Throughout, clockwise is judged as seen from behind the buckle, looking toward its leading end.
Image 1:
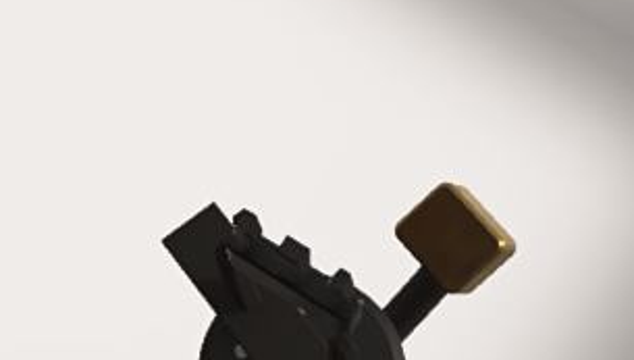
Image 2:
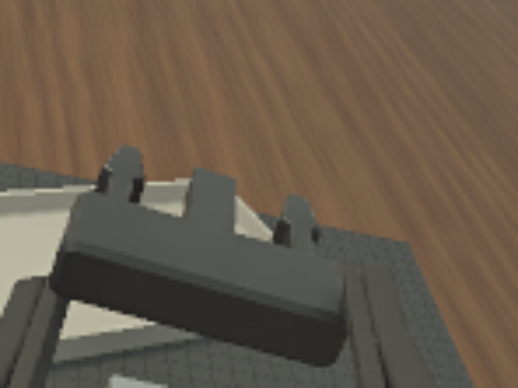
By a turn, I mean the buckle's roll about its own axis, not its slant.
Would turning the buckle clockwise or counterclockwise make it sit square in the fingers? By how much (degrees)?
counterclockwise, 19.8°
